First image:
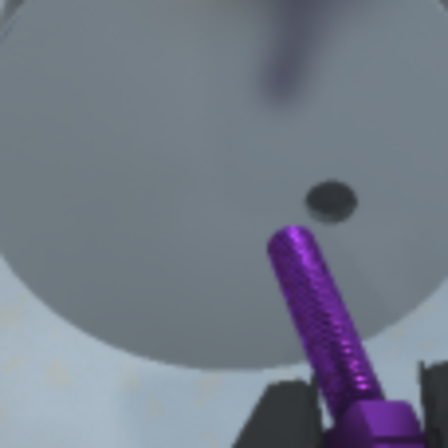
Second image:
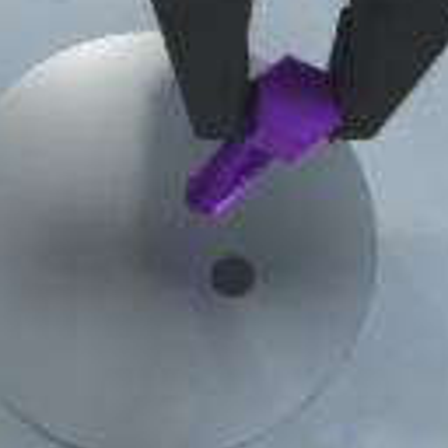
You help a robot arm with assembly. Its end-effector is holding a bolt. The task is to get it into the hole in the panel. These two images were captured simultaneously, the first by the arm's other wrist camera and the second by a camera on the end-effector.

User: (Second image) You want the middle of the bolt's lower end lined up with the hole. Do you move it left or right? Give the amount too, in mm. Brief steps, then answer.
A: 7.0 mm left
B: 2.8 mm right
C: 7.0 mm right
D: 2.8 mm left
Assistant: Leading end at (204, 195), hole at (232, 275)
Gap along the axis ≈ 24.4 mm
Pushed straight in, it lands at (197, 228)
Its miss has a component of 34.6 px left
Scale that way ≈ 4.94 px/mm
Offset = 34.6 / 4.94 = 7.0 mm
Answer: C
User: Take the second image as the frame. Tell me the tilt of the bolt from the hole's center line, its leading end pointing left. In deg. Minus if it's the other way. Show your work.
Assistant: Leading end at (204, 195)
50 mm back along its center line: (295, 101)
If it were straight, that would be at (226, 96)
The difference has a component of 69.9 px right
At about 7.16 px/mm, that's 69.9 / 7.16 = 9.8 mm
Its tail end leans asin(9.8 / 50) = 11° that way, so its leading end points left
Answer: +11
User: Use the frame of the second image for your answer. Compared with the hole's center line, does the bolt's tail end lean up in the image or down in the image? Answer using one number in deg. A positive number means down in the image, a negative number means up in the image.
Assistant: 0
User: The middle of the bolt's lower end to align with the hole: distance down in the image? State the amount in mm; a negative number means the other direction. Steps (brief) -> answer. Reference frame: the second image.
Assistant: Leading end at (204, 195), hole at (232, 275)
Gap along the axis ≈ 24.4 mm
Pushed straight in, it lands at (197, 228)
Its miss has a component of 47.3 px up in the image
Scale that way ≈ 4.81 px/mm
Offset = 47.3 / 4.81 = 9.8 mm
Answer: +9.8
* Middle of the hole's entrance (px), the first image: (330, 202)
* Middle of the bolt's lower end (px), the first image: (290, 245)
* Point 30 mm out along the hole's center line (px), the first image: (343, 311)
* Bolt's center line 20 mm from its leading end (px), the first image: (323, 324)
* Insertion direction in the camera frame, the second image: [0.00, 0.22, 0.97]
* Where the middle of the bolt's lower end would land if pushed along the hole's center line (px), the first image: (284, 160)
